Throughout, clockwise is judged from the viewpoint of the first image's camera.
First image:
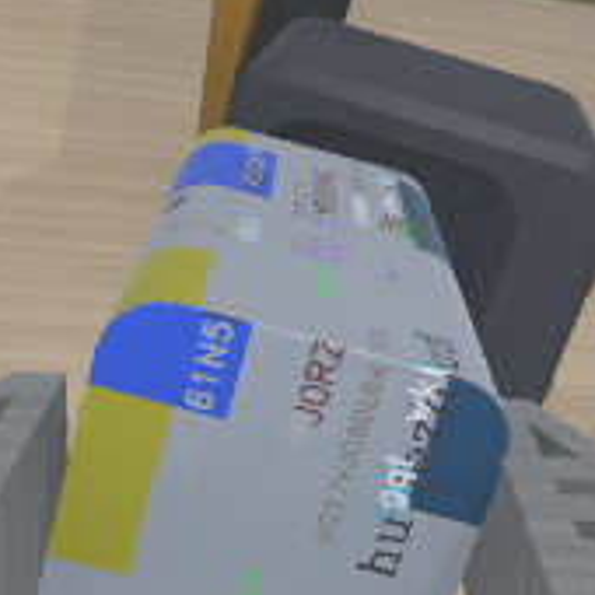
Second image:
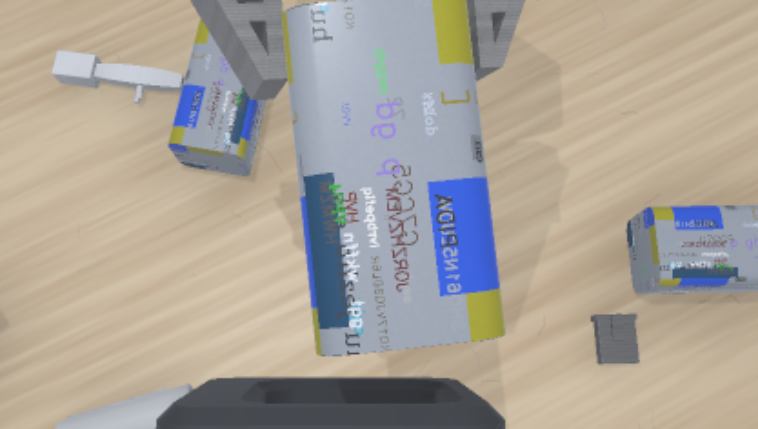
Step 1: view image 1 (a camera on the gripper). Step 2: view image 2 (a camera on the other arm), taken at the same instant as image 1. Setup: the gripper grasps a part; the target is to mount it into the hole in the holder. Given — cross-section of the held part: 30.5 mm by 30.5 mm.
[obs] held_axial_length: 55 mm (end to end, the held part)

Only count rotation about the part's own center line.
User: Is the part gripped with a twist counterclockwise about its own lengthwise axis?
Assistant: No
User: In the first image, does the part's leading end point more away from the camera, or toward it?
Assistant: Away
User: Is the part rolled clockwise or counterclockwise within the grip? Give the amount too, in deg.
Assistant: Clockwise, 13°
